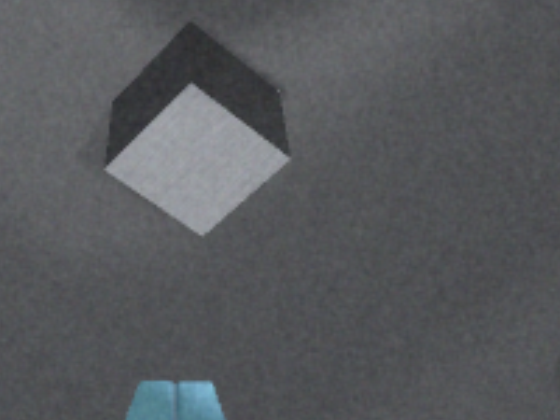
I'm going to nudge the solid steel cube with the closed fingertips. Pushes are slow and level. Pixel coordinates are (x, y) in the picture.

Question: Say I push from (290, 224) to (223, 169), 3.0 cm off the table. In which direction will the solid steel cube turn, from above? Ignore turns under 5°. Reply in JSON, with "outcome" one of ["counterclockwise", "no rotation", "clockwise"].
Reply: {"outcome": "no rotation"}
